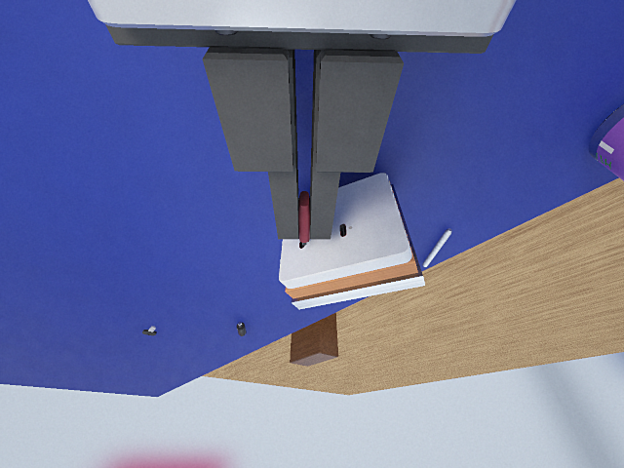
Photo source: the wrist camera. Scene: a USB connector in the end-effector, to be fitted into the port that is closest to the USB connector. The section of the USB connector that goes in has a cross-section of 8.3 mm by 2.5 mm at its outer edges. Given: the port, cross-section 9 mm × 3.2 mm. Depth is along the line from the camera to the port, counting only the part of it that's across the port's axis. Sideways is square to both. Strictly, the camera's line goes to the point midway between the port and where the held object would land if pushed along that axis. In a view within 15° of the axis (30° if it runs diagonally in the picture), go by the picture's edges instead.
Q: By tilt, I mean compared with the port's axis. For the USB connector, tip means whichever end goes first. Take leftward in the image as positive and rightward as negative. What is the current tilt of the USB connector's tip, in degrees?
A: 20°
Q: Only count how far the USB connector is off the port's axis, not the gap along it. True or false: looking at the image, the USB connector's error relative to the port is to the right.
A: True
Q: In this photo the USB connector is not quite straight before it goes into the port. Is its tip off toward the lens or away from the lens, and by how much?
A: Away from the lens, 18°
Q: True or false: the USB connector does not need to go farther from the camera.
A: False
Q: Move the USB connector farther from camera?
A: Yes
